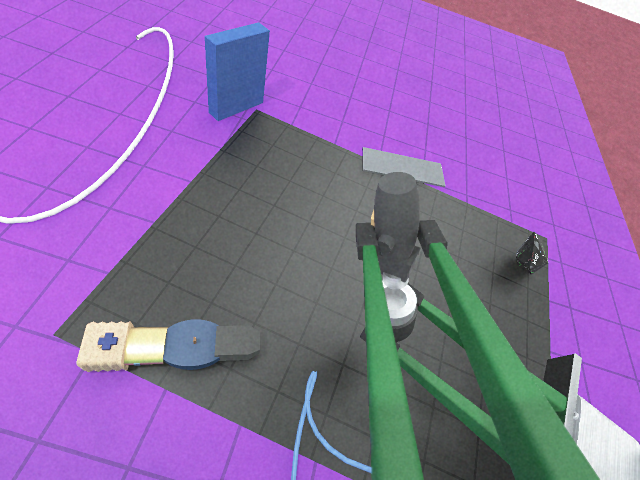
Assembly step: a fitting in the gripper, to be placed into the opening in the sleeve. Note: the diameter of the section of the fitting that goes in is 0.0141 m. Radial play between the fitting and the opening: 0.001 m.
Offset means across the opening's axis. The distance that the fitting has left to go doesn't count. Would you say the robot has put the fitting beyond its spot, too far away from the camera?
Yes
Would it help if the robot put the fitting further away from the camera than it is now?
No
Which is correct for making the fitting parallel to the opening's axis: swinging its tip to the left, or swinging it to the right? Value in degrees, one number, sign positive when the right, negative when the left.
-4
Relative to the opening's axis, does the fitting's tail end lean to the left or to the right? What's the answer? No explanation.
left
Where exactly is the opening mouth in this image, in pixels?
[392, 297]
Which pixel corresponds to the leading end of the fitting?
[395, 279]
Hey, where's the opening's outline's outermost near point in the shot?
[390, 309]
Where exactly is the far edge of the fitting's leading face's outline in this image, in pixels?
[396, 270]
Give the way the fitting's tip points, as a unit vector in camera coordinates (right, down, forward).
[0.14, 0.69, 0.71]
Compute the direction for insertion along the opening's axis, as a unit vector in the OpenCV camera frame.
[0.07, 0.70, 0.71]
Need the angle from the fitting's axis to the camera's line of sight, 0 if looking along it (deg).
38
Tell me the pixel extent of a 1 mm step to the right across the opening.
1.8
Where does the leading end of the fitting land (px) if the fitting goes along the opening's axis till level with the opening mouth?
[394, 290]
